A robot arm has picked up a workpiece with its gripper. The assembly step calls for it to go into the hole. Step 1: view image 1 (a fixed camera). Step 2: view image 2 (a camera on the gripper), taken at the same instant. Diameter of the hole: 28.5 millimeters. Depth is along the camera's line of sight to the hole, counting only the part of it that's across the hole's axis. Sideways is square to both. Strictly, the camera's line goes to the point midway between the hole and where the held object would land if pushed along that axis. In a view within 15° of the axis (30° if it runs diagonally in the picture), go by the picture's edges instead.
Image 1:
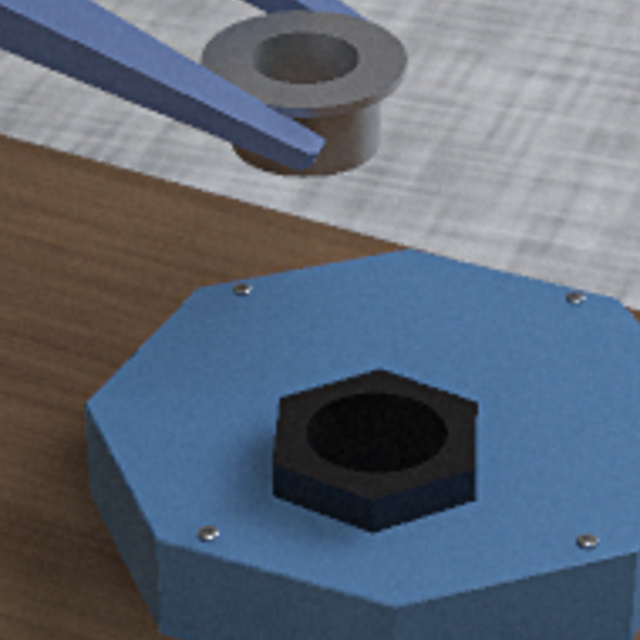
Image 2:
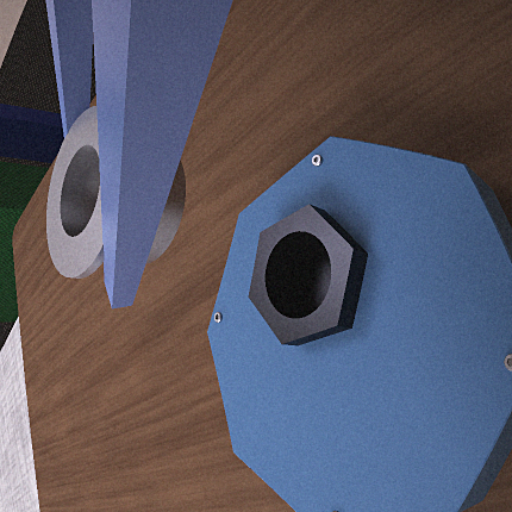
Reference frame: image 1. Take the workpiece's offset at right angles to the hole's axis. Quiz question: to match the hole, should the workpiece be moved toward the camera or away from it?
Toward it

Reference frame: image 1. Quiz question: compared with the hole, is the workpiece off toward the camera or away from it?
Away from it

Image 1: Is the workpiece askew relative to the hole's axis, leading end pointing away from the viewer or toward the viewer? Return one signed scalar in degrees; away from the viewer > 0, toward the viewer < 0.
1

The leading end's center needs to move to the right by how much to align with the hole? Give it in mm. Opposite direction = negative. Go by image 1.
13

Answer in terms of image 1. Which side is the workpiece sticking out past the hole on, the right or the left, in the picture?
left
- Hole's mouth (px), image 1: (376, 432)
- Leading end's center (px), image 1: (306, 139)
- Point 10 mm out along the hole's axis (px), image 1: (376, 390)
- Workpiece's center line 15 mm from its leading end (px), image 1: (304, 69)
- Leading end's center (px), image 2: (149, 204)
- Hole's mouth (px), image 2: (296, 274)
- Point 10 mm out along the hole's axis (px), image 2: (275, 269)
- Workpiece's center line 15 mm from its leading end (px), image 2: (88, 192)
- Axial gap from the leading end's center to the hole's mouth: 64 mm
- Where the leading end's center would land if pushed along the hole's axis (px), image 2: (326, 249)
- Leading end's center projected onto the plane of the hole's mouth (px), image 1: (309, 419)

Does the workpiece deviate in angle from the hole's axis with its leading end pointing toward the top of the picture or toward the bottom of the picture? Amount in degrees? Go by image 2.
Down, 1°
